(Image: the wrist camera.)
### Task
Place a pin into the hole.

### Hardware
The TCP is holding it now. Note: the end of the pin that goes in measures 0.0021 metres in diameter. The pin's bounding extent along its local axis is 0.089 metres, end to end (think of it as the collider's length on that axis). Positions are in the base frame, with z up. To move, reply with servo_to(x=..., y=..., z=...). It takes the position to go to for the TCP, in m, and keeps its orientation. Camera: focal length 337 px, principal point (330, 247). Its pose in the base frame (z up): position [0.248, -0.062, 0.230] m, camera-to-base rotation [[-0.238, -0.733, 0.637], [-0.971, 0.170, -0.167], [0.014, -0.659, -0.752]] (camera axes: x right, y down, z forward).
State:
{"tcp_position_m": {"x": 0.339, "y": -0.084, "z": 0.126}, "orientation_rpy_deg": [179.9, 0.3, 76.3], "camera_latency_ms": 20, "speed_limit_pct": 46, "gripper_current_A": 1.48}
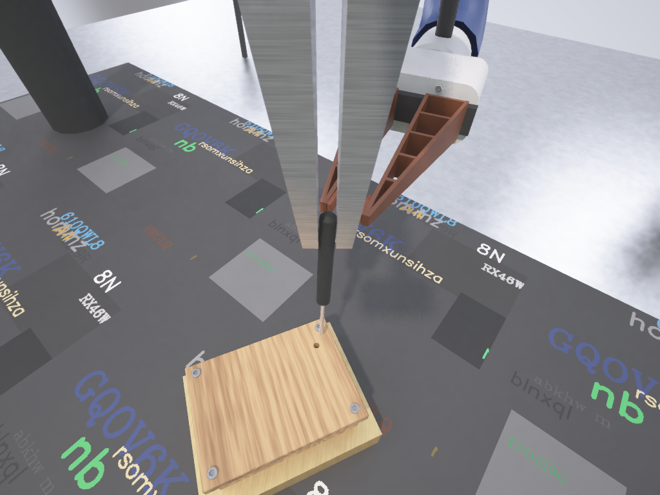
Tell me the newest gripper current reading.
1.48 A
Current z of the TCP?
0.126
